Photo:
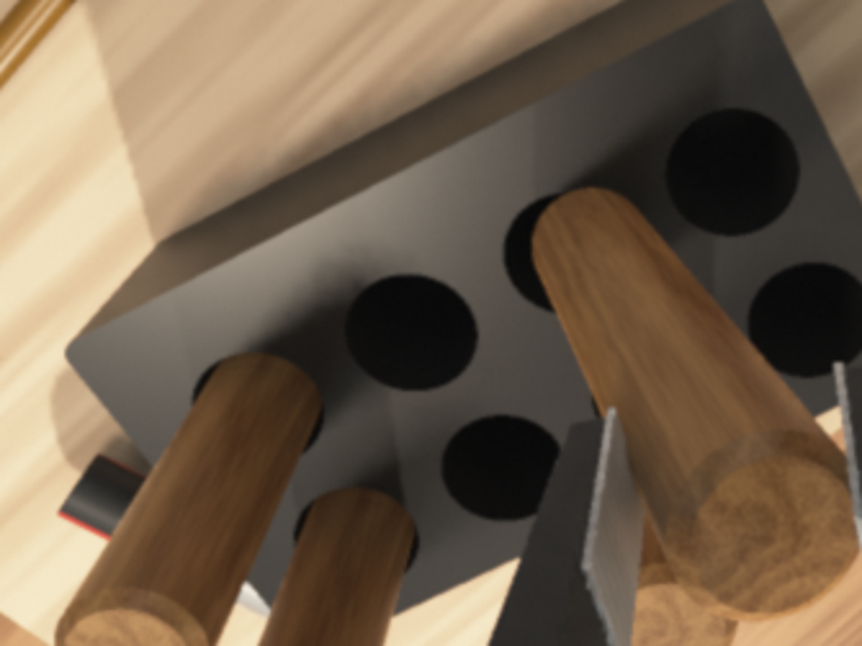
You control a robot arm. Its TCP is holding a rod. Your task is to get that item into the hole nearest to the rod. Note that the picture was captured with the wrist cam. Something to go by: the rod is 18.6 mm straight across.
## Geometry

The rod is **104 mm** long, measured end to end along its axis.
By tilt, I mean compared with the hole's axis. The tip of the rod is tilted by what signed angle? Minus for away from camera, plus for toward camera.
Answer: -8.0°

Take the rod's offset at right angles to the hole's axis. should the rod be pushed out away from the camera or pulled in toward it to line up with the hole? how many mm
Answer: pushed out away from the camera, 3.2 mm

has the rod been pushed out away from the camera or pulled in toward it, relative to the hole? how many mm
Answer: pulled in toward the camera, 3.2 mm

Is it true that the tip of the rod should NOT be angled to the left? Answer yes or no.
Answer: yes

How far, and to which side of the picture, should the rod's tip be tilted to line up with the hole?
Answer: 9.6° to the right

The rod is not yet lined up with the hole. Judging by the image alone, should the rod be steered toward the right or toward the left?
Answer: Toward the left

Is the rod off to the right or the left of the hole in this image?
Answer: The right
